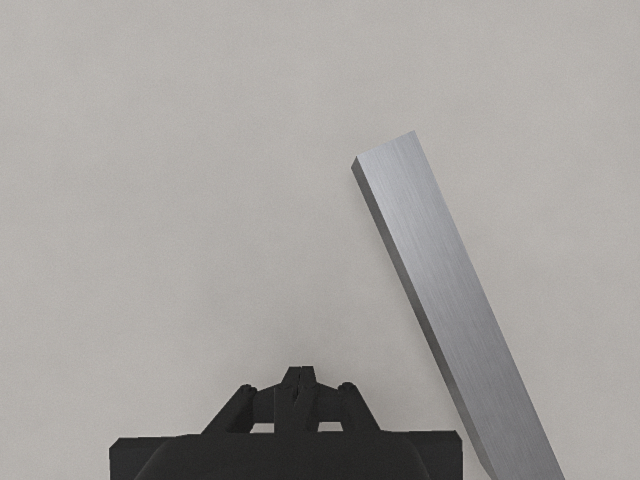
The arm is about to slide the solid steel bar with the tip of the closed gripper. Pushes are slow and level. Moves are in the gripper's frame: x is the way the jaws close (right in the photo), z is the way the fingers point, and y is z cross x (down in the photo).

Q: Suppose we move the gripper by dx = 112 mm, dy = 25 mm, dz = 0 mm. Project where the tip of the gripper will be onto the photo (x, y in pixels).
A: (537, 423)

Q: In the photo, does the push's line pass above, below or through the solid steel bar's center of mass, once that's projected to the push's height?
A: Below it

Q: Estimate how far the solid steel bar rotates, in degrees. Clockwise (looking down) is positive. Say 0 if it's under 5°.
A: -26
